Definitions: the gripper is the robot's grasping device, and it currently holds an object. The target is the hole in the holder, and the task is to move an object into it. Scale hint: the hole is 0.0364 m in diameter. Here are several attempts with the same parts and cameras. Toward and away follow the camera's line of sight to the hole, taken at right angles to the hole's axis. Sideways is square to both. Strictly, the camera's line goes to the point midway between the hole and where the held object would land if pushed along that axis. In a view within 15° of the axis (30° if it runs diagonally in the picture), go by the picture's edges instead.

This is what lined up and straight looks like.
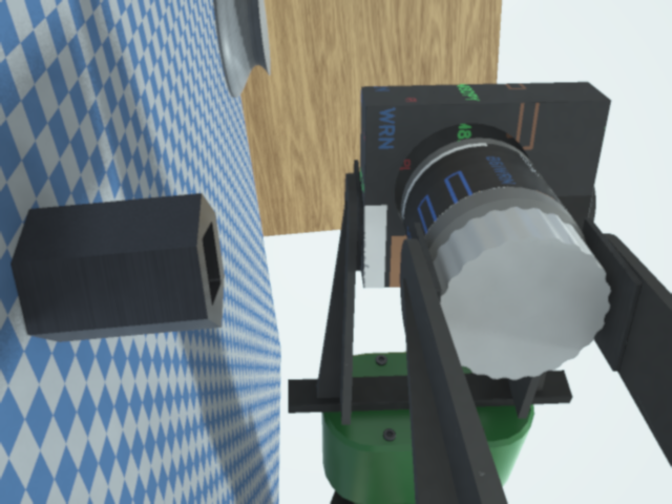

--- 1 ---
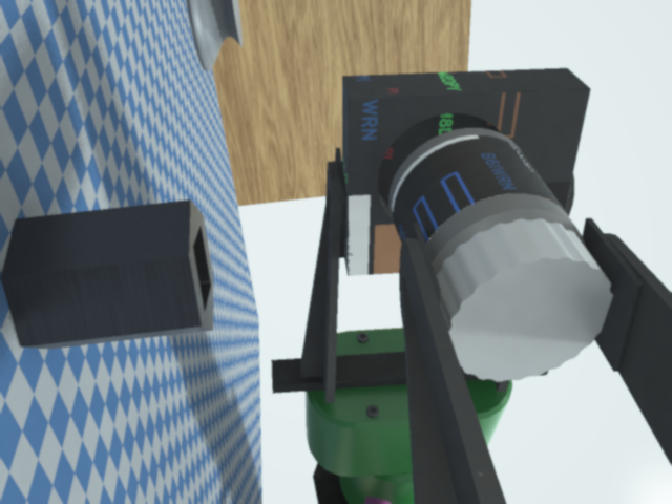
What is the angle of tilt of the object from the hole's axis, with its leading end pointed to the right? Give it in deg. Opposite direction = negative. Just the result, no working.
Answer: -1

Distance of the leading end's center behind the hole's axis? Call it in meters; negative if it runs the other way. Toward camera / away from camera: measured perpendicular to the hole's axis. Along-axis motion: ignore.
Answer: -0.003

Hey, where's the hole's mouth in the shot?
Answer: (445, 178)

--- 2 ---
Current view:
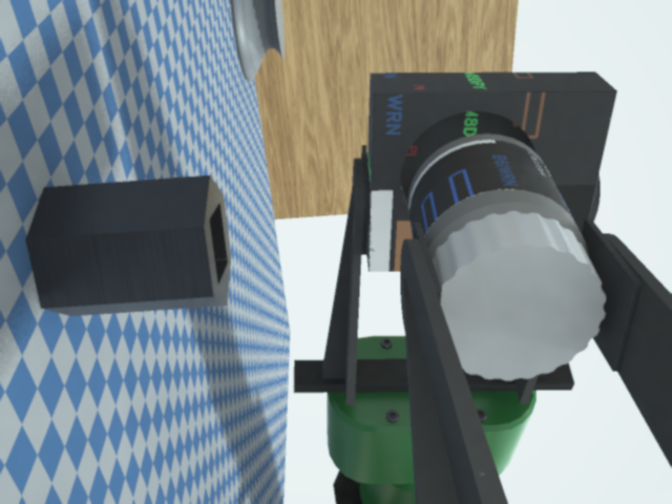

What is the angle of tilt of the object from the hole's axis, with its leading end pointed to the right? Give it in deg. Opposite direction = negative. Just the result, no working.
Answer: 3

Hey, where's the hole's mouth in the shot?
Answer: (468, 176)

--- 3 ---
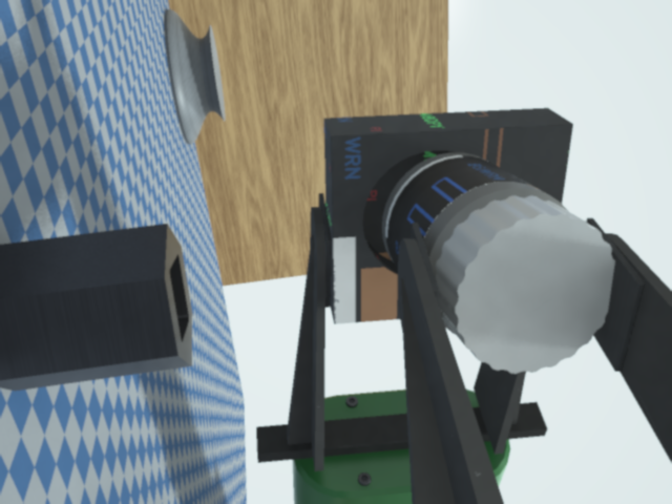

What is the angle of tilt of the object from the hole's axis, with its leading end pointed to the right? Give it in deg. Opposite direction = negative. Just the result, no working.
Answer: -5

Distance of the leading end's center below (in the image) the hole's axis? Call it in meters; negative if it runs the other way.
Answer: -0.001

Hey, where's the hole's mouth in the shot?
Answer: (432, 218)

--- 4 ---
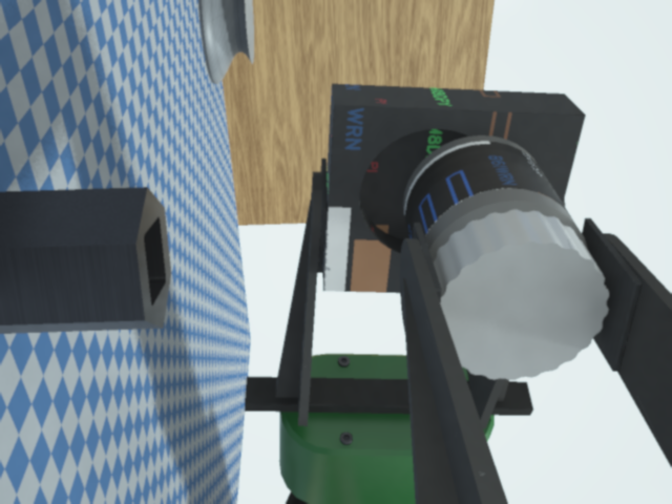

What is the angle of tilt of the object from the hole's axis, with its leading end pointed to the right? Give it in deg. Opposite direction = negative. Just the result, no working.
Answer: 1

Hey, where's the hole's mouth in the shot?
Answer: (430, 196)

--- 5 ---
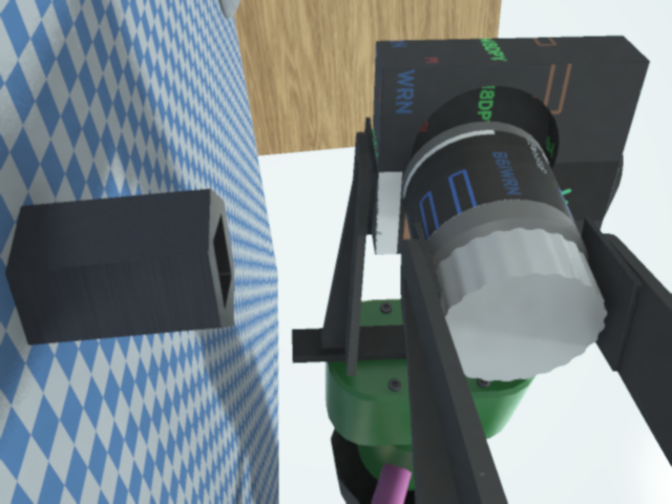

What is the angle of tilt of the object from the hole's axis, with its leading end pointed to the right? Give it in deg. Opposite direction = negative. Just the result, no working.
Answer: 3

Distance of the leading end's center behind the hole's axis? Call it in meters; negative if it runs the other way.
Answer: 0.003

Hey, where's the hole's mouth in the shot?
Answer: (484, 155)

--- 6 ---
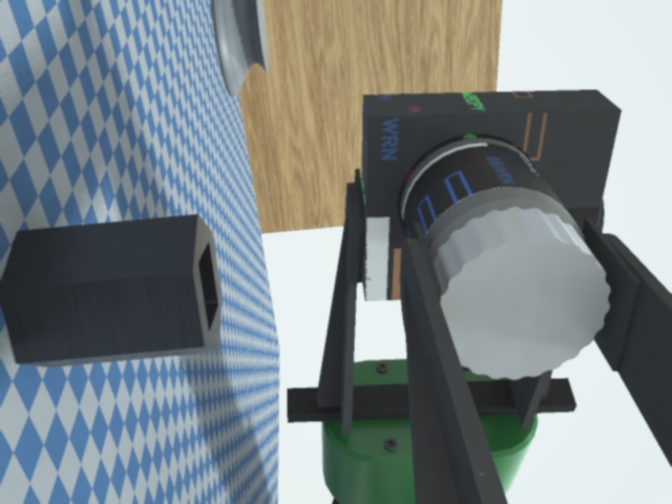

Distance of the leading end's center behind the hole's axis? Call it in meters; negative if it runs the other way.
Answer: 0.000

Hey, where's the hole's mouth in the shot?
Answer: (468, 201)

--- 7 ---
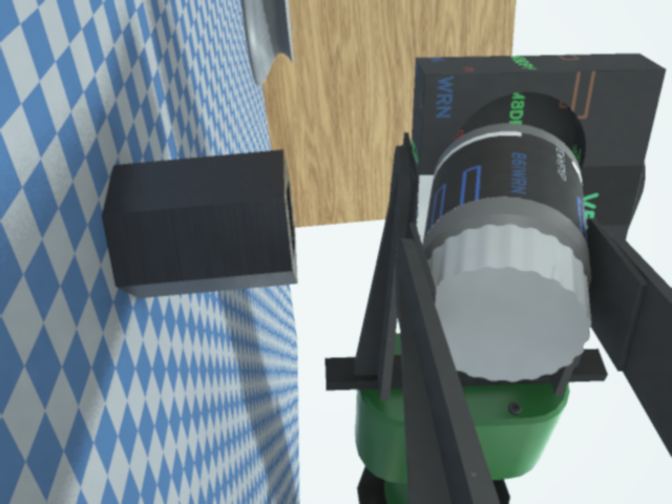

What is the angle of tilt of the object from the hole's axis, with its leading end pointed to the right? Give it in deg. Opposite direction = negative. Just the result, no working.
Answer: 14

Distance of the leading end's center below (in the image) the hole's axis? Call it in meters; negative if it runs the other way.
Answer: 0.000

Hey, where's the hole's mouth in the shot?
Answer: (517, 159)
